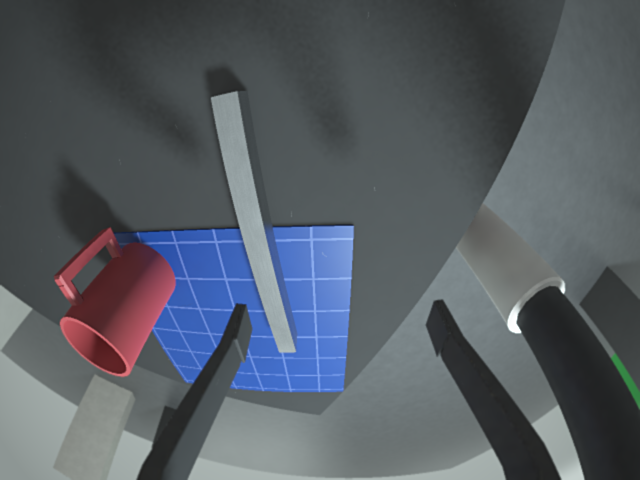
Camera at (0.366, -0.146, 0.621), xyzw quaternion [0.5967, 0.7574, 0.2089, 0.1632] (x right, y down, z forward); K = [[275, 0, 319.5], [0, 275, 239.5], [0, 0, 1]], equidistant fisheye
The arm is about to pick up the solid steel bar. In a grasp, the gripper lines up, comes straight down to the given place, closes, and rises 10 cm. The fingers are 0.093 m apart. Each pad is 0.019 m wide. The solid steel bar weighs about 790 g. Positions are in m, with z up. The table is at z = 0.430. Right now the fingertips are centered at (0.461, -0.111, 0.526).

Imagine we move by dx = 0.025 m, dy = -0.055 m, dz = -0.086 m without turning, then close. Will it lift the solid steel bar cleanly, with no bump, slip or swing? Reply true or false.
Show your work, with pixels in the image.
Open fingertips: (204, 245) and (317, 245)
Their height above the table: 0.010 m
Way in: clear.
The fingers overlap it by 0.015 m from their tips.
Width at the pads: 0.018 m
Once gripped, the pads press on it about 5° from head-on.
Weight: about 790 g
Center of mass: (262, 248), 0.002 m horizontally from the middle of where it's gripped
The pads can hold that.
Answer: true
